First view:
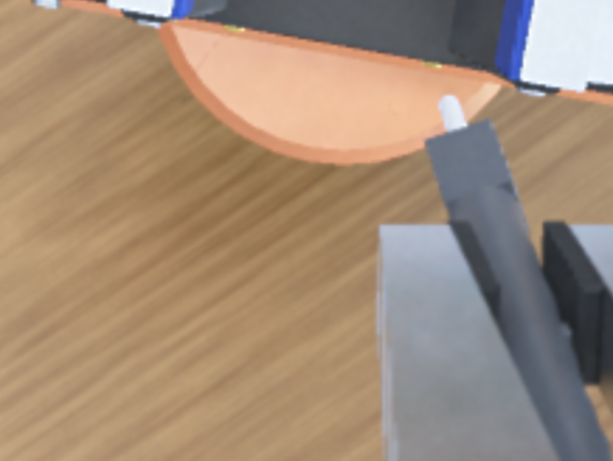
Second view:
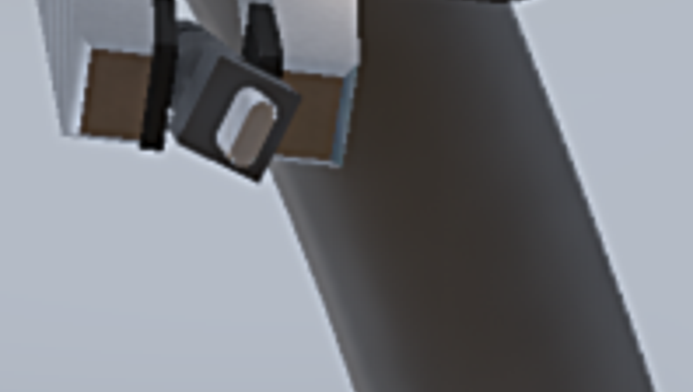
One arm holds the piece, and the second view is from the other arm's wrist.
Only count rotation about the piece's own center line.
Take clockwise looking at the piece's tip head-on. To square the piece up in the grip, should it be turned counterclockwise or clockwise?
counterclockwise
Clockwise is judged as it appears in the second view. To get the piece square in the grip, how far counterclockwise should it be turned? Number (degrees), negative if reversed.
+20
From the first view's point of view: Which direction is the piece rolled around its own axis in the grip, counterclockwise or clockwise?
counterclockwise
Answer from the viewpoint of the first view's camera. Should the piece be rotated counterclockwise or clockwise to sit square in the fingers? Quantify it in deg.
clockwise, 20°
